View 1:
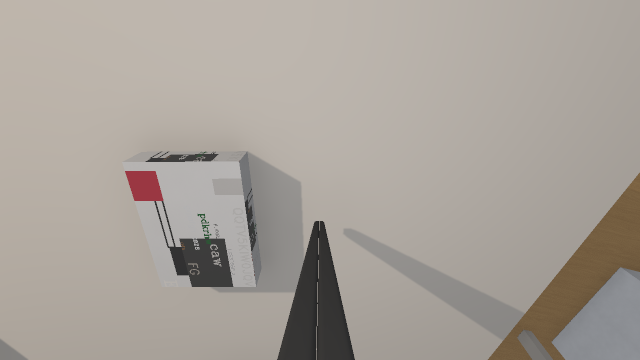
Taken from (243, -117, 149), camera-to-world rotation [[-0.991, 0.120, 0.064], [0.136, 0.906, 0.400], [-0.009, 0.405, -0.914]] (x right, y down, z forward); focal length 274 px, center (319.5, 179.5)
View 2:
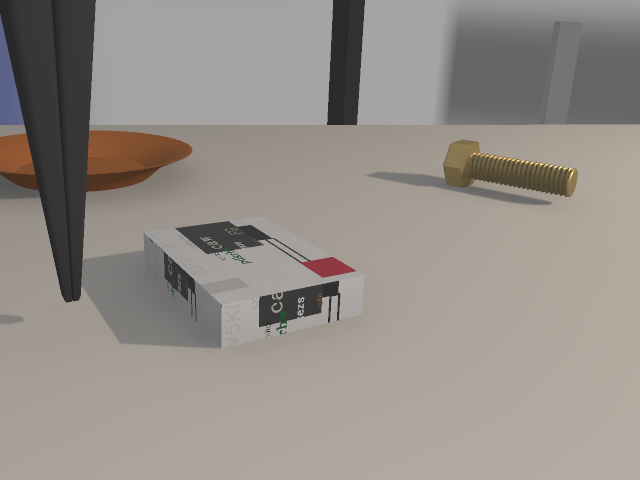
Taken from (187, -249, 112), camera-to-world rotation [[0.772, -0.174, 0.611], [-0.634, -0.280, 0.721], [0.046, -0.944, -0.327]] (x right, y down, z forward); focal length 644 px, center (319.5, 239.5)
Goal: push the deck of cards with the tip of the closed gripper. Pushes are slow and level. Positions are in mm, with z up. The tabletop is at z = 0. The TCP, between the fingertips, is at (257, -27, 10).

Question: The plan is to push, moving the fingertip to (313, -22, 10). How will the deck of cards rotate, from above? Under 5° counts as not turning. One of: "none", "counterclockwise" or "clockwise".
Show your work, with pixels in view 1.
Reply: The push goes from (319, 224) to (230, 241).
In view 1, it goes mostly left.
The center of mass is at (202, 223).
The push's line passes below the center of mass.
Pushing left, below the center of mass, turns it clockwise.
Answer: clockwise

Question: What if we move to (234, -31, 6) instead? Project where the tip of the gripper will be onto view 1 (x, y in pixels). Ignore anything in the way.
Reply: (356, 211)
